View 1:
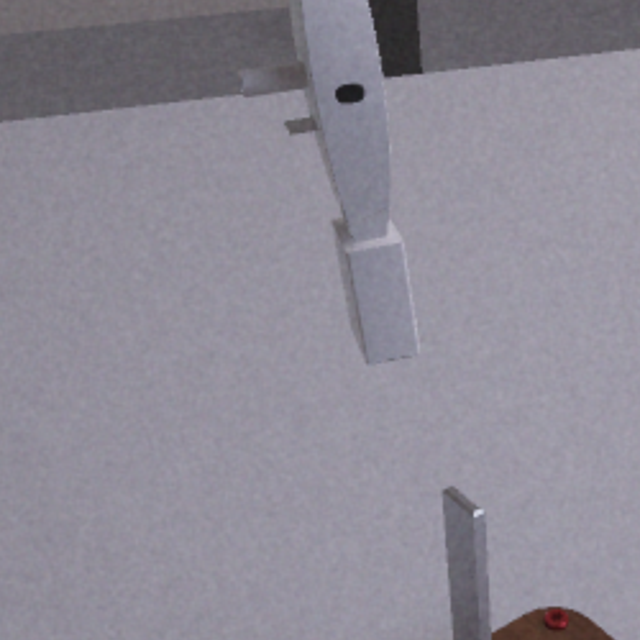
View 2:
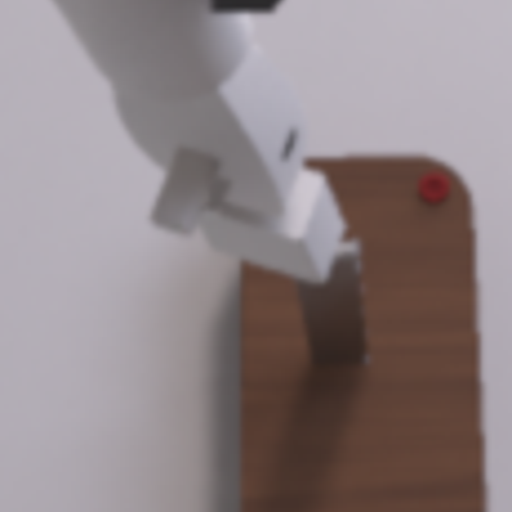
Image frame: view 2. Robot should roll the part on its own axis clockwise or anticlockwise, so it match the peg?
anticlockwise
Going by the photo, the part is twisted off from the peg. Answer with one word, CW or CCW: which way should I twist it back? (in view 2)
CCW
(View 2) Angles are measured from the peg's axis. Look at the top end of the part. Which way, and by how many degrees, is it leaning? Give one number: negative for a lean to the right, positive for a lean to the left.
+5.8°
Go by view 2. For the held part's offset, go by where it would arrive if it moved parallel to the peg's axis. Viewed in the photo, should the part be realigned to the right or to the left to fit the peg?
Right
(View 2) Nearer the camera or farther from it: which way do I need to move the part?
Farther from it.
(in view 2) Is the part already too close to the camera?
Yes
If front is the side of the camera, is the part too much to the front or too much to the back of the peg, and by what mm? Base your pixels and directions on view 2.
Too much to the front, 7 mm.
